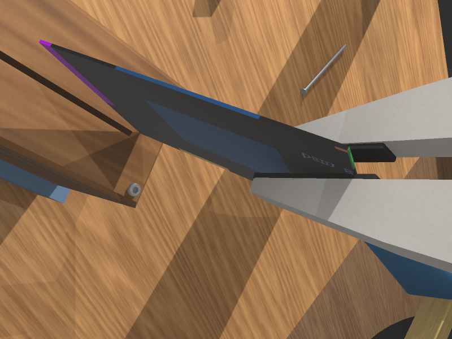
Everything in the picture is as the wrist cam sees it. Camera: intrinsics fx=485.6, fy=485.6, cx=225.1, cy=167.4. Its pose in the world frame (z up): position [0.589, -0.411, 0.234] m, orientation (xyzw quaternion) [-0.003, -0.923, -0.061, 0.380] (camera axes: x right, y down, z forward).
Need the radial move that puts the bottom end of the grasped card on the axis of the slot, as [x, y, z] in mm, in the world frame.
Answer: [6.2, 0.5, 0.0]

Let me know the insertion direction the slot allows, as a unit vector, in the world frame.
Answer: [0.00, 0.00, -1.00]

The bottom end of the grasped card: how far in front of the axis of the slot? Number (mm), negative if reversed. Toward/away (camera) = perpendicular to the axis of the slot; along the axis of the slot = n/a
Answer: -6.2

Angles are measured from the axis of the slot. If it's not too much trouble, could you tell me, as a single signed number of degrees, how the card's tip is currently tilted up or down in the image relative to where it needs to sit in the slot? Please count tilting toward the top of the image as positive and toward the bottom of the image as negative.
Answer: +15°

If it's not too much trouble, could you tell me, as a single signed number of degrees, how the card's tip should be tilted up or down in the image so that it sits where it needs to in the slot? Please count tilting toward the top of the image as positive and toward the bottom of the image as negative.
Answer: -15°

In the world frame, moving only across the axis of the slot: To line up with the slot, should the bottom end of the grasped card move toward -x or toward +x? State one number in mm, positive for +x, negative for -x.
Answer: 6.2

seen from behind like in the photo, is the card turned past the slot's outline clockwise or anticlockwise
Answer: clockwise

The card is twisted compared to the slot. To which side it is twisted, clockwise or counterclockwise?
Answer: Clockwise

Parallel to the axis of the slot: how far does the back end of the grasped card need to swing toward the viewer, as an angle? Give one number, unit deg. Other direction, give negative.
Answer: 13

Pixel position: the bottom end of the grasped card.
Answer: (97, 93)

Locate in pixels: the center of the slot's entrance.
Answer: (65, 94)

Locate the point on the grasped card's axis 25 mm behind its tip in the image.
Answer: (159, 117)

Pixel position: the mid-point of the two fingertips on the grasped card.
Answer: (264, 167)

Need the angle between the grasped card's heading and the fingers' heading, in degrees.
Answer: 26

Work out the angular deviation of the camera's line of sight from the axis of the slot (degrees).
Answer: 27

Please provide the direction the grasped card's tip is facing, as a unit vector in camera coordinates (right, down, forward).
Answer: [-0.81, -0.34, 0.47]

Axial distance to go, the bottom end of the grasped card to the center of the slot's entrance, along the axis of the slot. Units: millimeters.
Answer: 9.0 mm

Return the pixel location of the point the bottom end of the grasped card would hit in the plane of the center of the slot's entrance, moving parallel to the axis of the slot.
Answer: (83, 93)
